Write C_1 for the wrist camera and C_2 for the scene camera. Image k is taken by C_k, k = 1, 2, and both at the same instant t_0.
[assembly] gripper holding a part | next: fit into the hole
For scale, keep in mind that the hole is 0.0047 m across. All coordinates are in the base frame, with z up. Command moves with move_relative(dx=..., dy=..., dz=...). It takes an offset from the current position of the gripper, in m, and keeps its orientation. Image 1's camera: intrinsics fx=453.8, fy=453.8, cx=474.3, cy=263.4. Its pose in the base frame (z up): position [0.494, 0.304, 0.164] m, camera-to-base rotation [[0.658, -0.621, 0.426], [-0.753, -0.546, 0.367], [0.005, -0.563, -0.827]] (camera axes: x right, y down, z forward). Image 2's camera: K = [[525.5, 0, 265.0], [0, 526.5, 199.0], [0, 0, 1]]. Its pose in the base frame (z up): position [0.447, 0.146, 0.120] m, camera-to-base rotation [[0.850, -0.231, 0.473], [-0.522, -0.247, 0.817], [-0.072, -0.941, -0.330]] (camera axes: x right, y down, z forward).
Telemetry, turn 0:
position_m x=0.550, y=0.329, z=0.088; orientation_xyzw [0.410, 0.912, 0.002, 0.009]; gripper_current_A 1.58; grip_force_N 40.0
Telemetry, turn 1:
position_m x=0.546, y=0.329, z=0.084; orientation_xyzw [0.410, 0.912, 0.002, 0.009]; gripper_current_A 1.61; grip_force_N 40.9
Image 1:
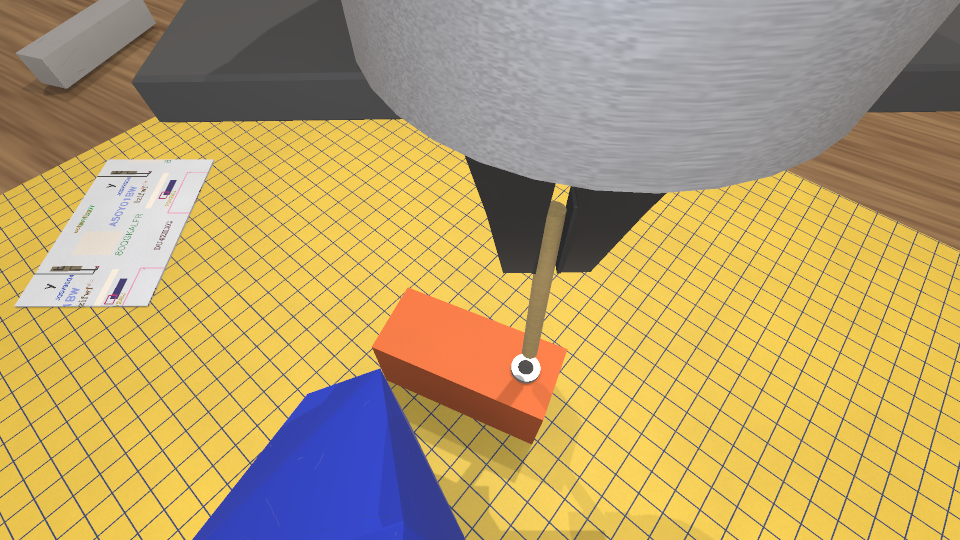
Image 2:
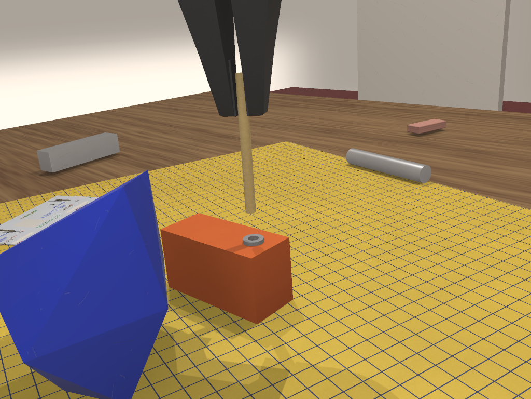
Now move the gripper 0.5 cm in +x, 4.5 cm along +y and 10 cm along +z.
move_relative(dx=0.005, dy=0.045, dz=0.100)

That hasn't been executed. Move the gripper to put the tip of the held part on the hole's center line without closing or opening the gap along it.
move_relative(dx=0.000, dy=0.000, dz=0.000)

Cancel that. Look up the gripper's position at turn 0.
x=0.550, y=0.329, z=0.088
